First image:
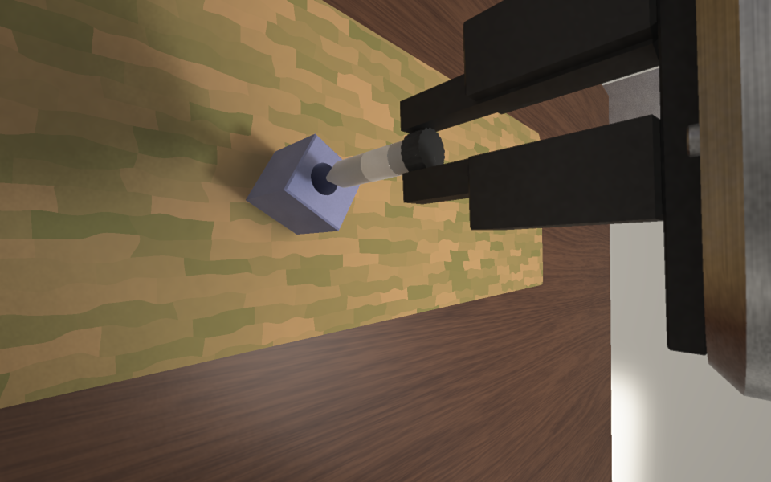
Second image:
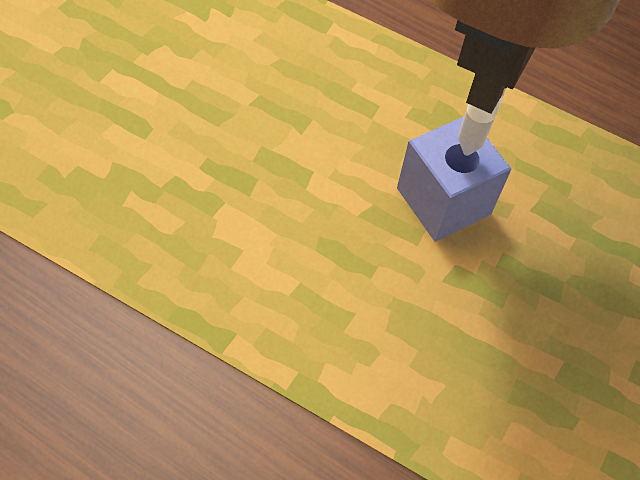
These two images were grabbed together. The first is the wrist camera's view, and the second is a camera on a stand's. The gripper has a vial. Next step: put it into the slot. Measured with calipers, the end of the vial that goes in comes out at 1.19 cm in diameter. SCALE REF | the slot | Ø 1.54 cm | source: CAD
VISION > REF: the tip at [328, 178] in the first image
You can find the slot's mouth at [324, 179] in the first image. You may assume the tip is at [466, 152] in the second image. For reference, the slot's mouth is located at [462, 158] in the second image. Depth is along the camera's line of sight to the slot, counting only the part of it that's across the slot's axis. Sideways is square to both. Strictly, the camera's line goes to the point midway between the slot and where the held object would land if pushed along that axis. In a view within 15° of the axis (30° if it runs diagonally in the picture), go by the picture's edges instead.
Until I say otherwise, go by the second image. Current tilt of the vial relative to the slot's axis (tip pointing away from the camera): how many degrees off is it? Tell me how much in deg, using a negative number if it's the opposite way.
0.1
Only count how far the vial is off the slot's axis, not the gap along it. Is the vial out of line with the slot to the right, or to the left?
right
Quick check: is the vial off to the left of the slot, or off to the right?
It's off to the right.
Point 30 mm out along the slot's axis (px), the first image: [367, 167]
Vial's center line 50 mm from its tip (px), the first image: [410, 155]
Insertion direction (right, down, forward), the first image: [-0.72, 0.02, 0.70]
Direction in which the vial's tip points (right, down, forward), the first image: [-0.72, 0.02, 0.70]
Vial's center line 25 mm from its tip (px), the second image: [479, 117]
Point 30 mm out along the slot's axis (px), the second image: [477, 116]
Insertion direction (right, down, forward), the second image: [-0.05, 0.49, 0.87]
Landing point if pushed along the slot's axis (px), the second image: [464, 158]
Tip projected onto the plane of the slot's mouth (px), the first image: [323, 179]
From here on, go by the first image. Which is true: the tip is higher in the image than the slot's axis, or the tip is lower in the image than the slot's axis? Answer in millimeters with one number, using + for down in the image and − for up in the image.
0.1
